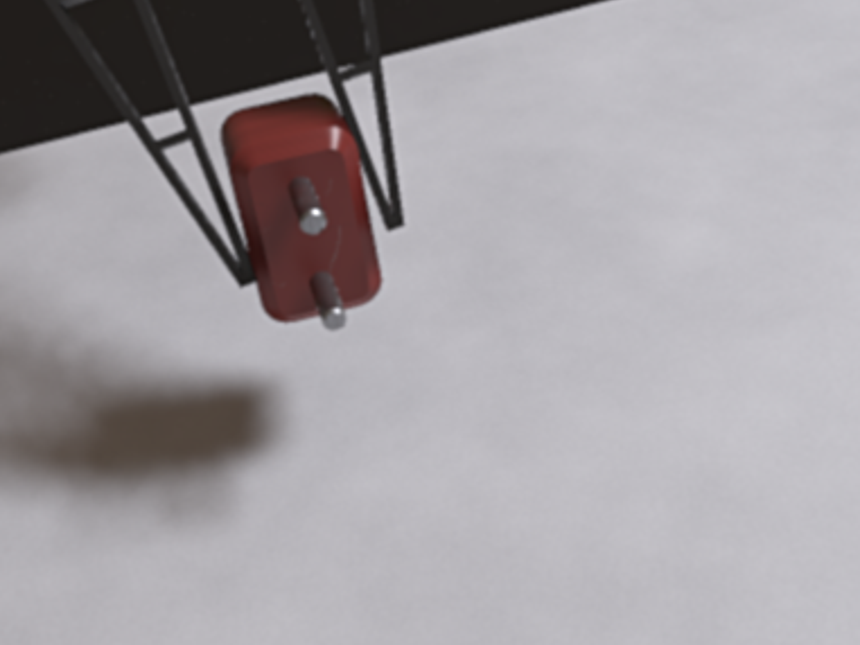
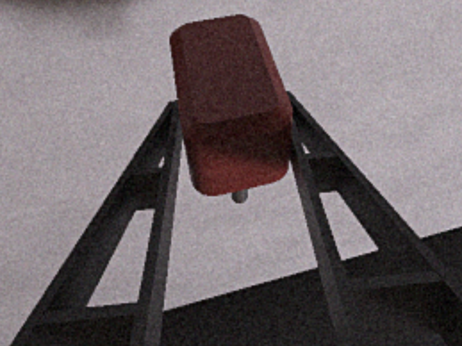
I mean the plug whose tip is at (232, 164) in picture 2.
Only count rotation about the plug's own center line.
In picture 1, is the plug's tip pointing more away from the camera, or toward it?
Toward
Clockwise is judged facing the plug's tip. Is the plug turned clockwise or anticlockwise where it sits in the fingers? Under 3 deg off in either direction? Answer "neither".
Clockwise
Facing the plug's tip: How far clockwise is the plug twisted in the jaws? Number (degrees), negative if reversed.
8
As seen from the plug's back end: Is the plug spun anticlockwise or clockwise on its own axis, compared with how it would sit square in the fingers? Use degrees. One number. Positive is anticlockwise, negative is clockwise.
8
